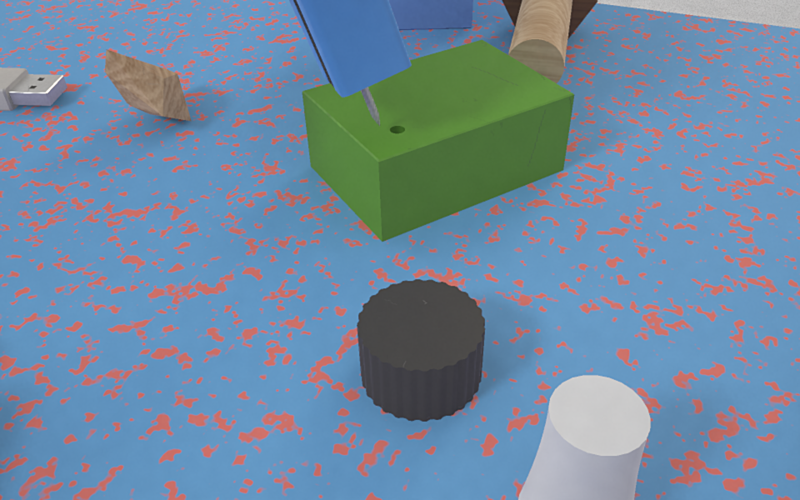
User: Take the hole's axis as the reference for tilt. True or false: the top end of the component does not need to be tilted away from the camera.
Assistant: True
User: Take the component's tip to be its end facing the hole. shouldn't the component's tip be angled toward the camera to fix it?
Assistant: no
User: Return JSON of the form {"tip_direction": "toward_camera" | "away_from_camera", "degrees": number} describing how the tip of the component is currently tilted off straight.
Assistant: {"tip_direction": "toward_camera", "degrees": 9.5}
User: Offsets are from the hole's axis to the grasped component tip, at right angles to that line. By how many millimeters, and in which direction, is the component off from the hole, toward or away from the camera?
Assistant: 1.5 mm toward the camera
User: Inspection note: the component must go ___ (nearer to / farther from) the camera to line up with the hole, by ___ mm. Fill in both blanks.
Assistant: Farther from, 1.5 mm
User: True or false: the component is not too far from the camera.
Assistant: True
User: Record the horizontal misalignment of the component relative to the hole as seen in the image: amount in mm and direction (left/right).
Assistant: 4.0 mm left
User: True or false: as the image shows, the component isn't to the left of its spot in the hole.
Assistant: False
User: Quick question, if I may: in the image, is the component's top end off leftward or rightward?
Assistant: It is off 19.3° leftward.
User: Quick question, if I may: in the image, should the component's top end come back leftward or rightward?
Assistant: It should come back 19.3° rightward.
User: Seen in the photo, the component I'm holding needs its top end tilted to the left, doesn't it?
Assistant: No
